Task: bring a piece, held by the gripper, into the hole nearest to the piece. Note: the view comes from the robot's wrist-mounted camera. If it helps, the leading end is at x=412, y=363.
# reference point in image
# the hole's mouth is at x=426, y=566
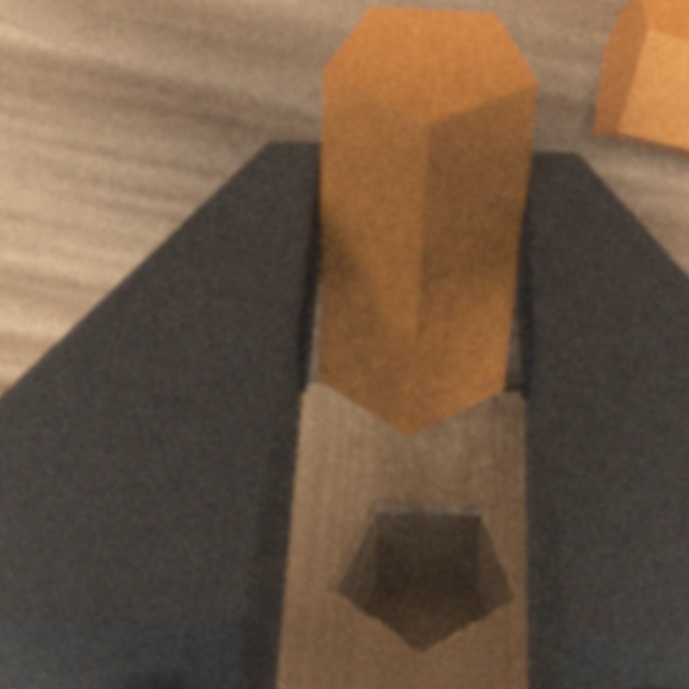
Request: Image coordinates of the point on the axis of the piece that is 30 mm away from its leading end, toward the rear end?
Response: x=426, y=142
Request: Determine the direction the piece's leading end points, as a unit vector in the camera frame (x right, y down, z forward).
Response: [-0.06, 0.82, 0.56]
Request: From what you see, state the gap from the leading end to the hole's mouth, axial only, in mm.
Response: 34 mm
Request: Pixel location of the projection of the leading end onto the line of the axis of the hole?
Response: x=436, y=358
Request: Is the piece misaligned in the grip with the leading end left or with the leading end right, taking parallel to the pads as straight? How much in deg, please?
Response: Left, 1 degree
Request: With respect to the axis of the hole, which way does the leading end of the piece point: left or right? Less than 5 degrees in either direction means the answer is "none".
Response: none
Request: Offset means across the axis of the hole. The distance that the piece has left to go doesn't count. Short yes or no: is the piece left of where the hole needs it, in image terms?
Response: Yes
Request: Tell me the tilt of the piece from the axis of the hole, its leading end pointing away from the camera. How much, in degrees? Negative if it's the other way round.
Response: +3
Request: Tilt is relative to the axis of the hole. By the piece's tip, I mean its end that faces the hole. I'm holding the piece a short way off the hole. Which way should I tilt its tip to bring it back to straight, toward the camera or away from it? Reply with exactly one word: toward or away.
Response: toward
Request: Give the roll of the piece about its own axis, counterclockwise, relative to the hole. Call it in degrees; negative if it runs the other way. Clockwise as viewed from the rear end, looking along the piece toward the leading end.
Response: +1
